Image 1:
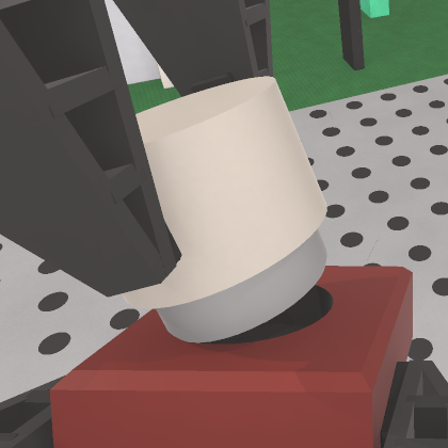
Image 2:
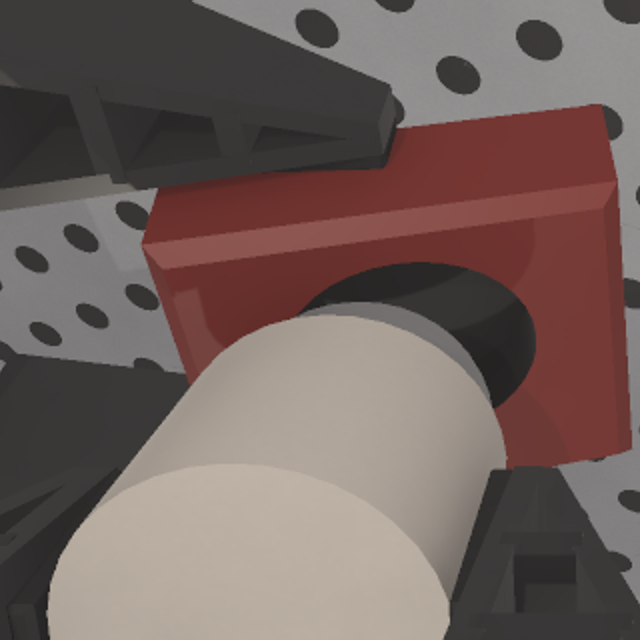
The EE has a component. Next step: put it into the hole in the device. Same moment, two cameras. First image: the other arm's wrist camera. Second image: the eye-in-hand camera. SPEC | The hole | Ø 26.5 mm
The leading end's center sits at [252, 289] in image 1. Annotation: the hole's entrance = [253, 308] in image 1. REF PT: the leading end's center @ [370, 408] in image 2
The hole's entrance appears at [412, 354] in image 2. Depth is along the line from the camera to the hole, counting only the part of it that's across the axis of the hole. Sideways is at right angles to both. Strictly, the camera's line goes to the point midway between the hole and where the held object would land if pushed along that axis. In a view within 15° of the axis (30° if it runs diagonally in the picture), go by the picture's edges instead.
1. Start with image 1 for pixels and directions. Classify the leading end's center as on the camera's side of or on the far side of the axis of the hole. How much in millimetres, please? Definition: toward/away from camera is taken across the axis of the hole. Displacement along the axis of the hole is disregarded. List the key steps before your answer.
Image 1: leading end at [252, 289], hole at [253, 308]
Image 2: leading end at [370, 408], hole at [412, 354]
Let g be the gap along the axis, d the offset away from image 1's camera, and s the offset to the right in image 1
s ≈ -0.1 mm
In image 1 it looks 2.9 mm out along the axis: 0.93 g + 0.37 d = 2.9
In image 2 it looks -4.1 mm across the axis (right is positive): 0.87 d + 0.49 s = -4.1
Solving: g = 5.0 mm, d = -4.7 mm
=> camera's side, 4.7 mm
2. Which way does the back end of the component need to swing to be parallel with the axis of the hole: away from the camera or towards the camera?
away
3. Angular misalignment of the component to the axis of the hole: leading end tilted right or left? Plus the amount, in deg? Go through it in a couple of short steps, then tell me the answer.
Leading end at [252, 289]
30 mm back along its center line: [172, 121]
If it were straight, that would be at [246, 105]
The difference has a component of 73.7 px left
At about 7.19 px/mm, that's 73.7 / 7.19 = 10.3 mm
Its back end leans asin(10.3 / 30) = 20° that way, so its leading end points right
=> right, 20°
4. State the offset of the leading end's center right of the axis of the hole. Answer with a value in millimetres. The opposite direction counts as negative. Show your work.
Leading end at [252, 289], hole at [253, 308]
Gap along the axis ≈ 5.0 mm
Pushed straight in, it lands at [253, 319]
Its miss has a component of 0.5 px left
Scale that way ≈ 6.46 px/mm
Offset = 0.5 / 6.46 = 0.1 mm
=> -0.1
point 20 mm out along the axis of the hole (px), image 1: [249, 192]
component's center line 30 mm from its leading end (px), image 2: [257, 627]
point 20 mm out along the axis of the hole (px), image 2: [410, 514]
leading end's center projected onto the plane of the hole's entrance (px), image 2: [372, 371]
